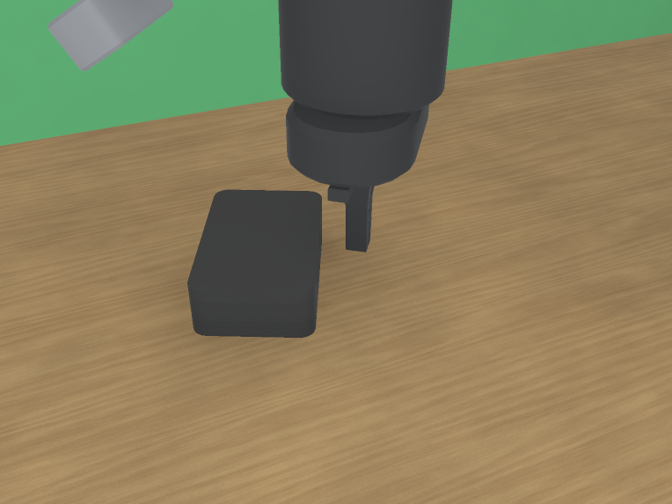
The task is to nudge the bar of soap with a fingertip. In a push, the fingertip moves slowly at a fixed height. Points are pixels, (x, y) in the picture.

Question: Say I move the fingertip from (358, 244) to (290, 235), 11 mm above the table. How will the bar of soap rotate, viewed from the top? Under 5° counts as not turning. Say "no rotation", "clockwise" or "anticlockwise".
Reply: anticlockwise

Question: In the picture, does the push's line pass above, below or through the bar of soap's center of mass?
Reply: Above it

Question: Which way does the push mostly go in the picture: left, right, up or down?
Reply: left
